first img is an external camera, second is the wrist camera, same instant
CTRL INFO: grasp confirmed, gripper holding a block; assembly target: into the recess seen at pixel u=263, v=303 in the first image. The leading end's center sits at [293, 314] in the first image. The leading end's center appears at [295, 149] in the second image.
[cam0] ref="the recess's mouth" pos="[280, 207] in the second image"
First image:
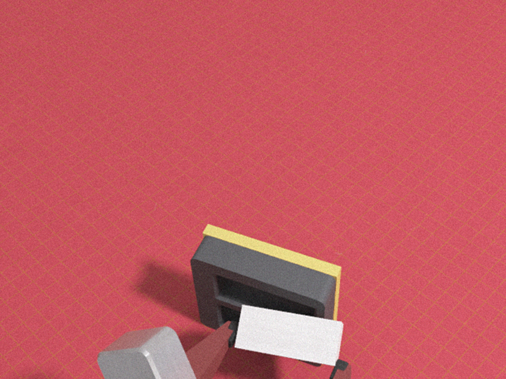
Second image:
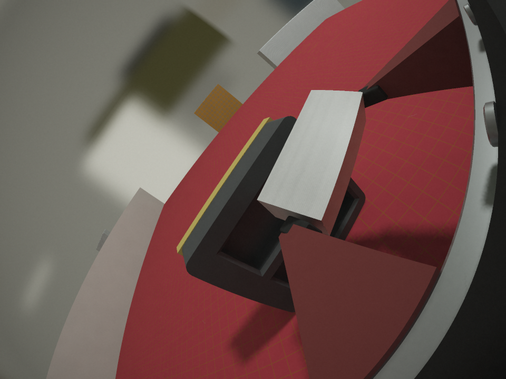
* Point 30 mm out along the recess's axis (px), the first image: [244, 342]
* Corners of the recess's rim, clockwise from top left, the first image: [214, 275], [313, 309], [312, 331], [217, 297]
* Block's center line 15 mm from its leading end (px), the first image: [288, 339]
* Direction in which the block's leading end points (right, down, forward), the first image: [0.18, -0.96, 0.23]
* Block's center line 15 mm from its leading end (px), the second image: [327, 154]
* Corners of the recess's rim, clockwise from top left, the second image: [297, 137], [327, 167], [261, 272], [221, 252]
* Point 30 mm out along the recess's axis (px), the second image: [320, 223]
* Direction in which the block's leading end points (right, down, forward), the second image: [-0.78, -0.21, 0.59]
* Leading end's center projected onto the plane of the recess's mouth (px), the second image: [284, 149]
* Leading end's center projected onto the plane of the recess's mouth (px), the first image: [298, 302]

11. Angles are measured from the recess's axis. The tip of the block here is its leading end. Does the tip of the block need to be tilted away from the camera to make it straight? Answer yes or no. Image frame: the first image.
yes

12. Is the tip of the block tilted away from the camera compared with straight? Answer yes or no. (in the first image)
no

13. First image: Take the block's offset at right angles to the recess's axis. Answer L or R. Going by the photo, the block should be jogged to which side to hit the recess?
L

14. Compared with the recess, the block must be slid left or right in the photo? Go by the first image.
Left

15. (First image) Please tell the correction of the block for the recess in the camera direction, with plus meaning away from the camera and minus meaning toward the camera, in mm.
+20.1 mm

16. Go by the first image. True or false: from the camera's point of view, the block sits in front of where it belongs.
True

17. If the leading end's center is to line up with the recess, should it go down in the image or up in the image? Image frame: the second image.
Down
